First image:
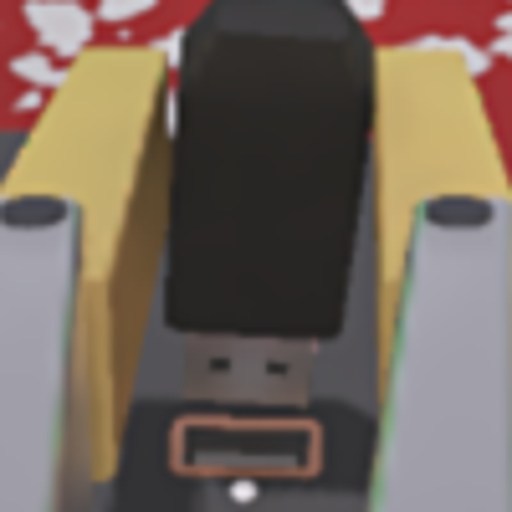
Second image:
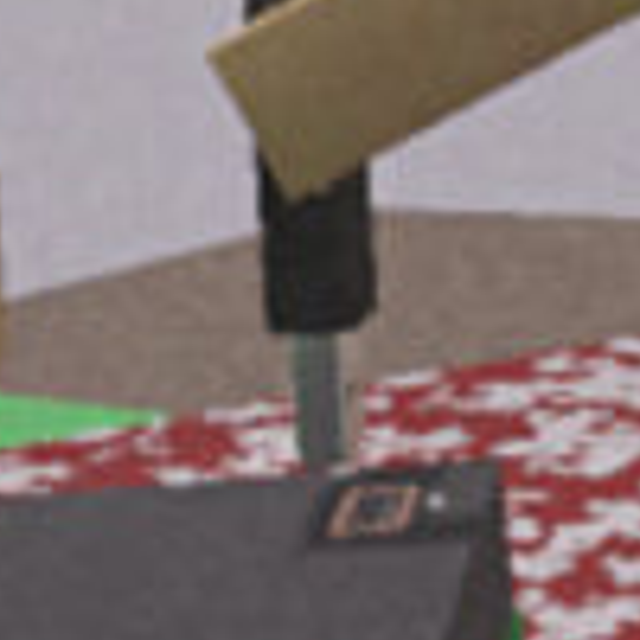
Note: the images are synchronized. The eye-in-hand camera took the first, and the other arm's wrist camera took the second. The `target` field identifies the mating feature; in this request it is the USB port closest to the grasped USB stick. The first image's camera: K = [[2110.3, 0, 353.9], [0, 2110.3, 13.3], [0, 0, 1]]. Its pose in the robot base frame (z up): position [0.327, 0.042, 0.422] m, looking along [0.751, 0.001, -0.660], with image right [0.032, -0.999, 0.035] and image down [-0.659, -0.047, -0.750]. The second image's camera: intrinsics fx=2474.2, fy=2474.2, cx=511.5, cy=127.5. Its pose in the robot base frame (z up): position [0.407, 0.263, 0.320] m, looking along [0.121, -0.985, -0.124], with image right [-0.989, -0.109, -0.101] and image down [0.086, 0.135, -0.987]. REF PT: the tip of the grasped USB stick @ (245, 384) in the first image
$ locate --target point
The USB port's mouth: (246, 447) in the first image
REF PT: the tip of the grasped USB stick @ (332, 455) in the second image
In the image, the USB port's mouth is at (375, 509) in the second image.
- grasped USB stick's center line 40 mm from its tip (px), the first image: (275, 86)
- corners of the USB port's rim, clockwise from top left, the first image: (182, 425), (311, 428), (310, 469), (179, 466)
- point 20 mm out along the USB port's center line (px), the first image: (246, 307)
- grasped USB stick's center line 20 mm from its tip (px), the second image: (318, 233)
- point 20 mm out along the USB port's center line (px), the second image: (351, 290)
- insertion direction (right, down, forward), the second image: [0.10, 0.99, 0.12]
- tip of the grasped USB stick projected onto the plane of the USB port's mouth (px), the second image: (339, 512)
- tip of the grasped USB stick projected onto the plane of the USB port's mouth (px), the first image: (245, 419)
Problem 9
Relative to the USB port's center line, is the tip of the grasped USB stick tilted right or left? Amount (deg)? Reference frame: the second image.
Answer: left, 3 degrees
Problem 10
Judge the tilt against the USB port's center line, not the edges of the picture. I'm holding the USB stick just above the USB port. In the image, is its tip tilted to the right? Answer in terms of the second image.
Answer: No
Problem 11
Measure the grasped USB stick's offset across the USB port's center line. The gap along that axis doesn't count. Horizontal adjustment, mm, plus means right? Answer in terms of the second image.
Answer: 3.3 mm
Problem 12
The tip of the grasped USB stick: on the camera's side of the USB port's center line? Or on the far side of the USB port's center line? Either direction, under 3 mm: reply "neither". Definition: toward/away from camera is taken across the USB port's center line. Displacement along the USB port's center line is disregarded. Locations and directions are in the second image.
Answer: neither
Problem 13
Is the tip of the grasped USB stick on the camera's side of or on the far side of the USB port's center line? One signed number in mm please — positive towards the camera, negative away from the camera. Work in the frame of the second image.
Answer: -0.4
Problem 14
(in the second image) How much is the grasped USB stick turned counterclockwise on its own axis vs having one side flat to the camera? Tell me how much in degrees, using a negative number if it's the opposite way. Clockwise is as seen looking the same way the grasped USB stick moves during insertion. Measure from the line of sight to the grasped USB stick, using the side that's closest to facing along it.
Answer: -10
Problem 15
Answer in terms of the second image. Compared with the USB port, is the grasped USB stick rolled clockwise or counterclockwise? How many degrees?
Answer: 0 degrees
